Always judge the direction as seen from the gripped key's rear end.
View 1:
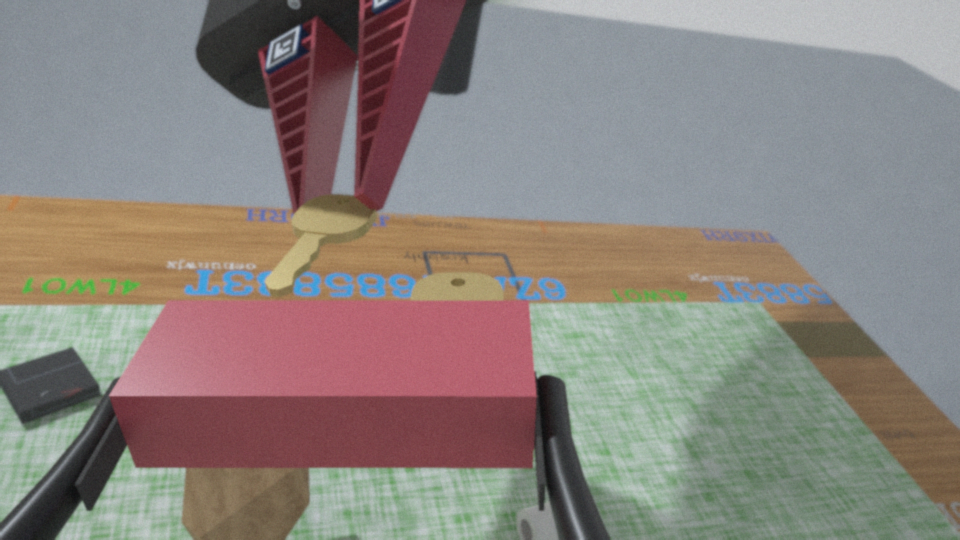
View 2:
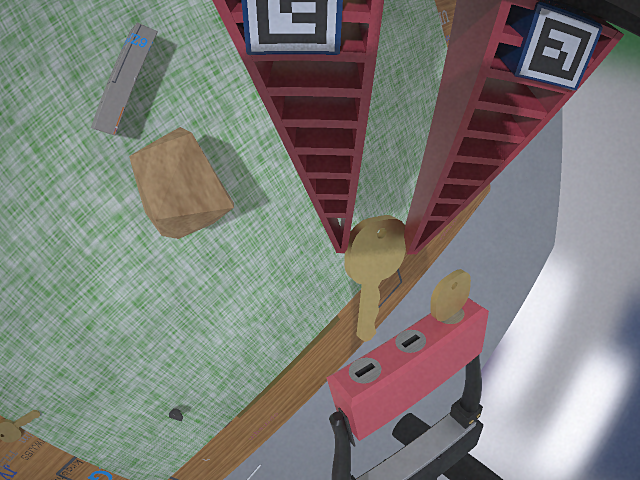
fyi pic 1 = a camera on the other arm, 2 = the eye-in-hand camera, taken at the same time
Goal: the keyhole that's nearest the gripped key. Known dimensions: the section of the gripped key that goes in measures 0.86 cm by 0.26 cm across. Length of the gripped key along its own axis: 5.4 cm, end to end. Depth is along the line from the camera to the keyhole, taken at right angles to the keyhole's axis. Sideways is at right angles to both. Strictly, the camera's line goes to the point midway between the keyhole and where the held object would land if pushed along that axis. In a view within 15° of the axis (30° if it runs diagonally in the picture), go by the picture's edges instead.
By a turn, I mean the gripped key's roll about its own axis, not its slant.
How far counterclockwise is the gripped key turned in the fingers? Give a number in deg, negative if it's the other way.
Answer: 27
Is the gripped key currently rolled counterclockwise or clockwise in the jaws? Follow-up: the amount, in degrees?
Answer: counterclockwise, 27 degrees
